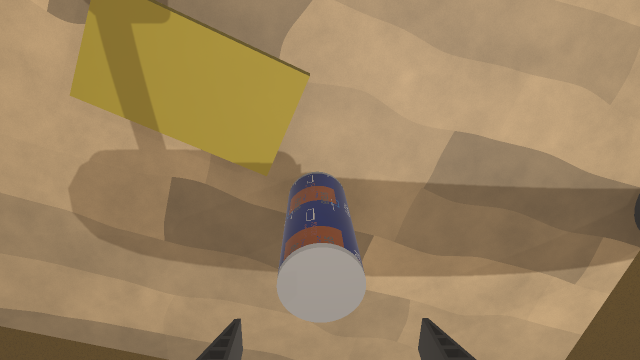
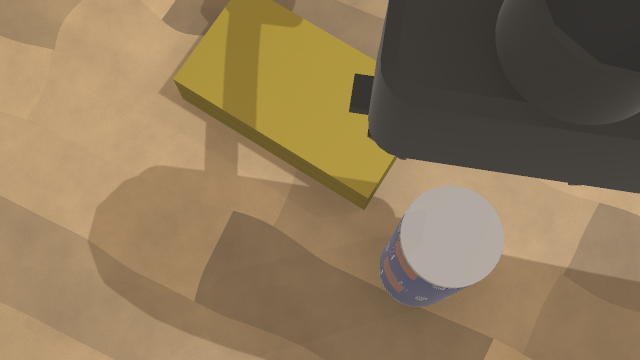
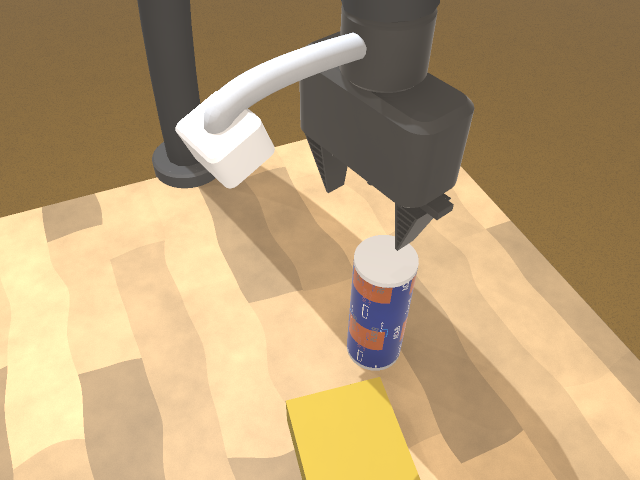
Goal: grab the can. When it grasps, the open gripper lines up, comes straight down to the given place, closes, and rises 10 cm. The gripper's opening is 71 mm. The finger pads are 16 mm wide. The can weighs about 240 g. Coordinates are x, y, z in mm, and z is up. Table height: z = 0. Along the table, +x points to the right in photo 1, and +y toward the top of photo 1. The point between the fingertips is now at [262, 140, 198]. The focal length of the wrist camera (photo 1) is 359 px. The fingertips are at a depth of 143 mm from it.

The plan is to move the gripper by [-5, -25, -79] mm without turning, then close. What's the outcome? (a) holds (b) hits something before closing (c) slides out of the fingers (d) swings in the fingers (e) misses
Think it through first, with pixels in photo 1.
Open fingertips: [259, 271] and [372, 271]
Their height above the table: 119 mm
Way in: clear.
The fingers overlap it by 15 mm from their tips.
Width at the pads: 52 mm
Once gripped, the pads press on it head-on.
Weight: about 240 g
Center of mass: [318, 232], 0 mm horizontally from the middle of where it's gripped
The pads can hold that.
Answer: a
